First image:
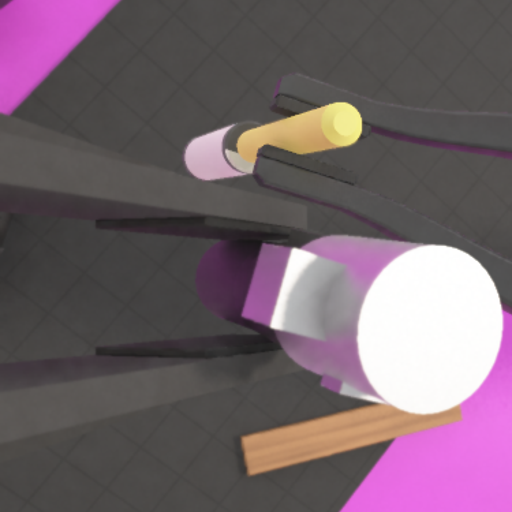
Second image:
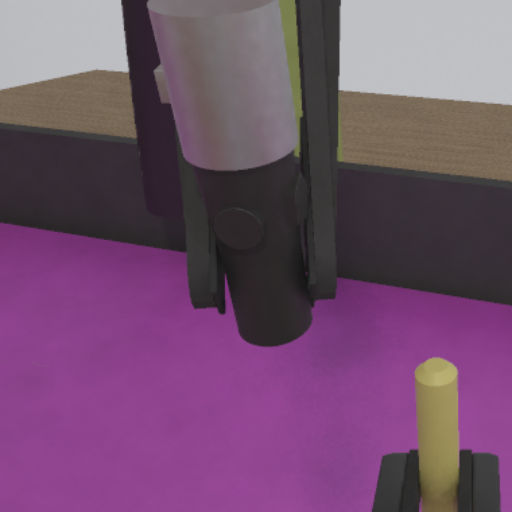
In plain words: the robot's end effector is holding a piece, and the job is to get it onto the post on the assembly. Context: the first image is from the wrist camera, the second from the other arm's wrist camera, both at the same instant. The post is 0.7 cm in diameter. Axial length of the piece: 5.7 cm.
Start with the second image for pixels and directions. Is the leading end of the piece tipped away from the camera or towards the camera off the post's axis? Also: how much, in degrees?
6° away

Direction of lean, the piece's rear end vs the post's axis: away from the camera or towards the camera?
Towards

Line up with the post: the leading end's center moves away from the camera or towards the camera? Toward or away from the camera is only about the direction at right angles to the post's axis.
Towards

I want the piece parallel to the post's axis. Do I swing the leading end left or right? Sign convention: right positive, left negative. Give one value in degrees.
-1
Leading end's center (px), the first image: (236, 278)
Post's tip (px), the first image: (345, 123)
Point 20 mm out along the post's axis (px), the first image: (395, 110)
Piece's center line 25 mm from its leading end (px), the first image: (302, 296)
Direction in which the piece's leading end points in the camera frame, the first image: [-0.53, -0.10, 0.84]
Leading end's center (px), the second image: (275, 323)
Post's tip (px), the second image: (435, 365)
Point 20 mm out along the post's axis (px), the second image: (432, 258)
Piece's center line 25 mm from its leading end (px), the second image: (252, 201)
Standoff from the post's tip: 1 mm
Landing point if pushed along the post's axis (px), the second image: (276, 327)
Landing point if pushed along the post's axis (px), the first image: (234, 278)
